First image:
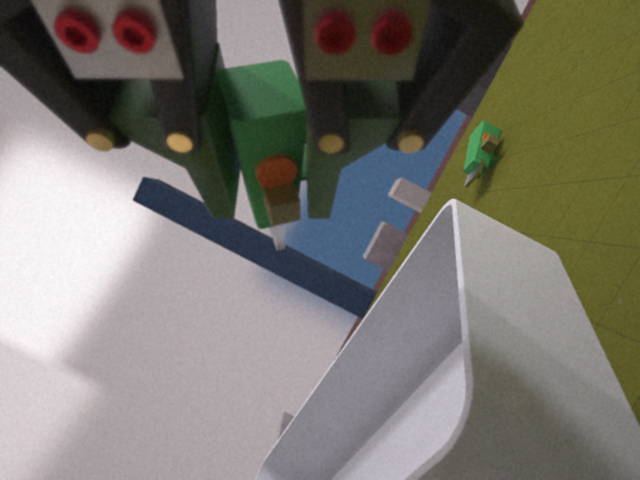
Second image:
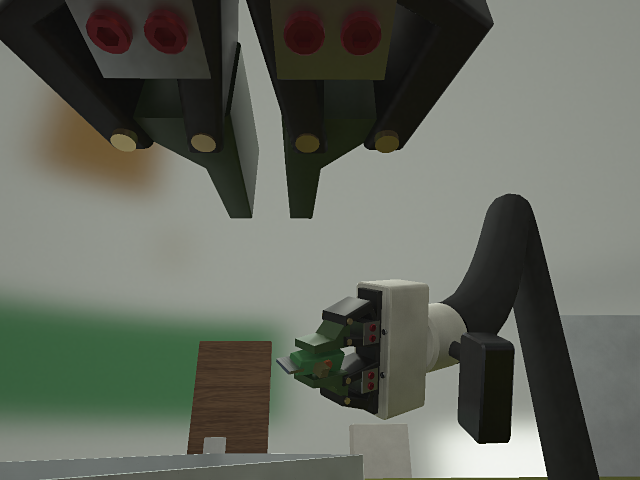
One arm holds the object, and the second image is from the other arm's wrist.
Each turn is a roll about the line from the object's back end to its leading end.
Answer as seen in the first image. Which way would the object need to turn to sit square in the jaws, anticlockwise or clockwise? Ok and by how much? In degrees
clockwise, 19°

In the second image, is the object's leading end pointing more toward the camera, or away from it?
toward

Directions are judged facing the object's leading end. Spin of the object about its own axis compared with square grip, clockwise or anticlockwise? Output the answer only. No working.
clockwise

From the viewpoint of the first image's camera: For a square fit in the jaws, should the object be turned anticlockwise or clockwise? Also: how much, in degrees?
clockwise, 19°

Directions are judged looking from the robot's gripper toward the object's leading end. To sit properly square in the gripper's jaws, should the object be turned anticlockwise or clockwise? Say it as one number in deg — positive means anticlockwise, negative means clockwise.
-19
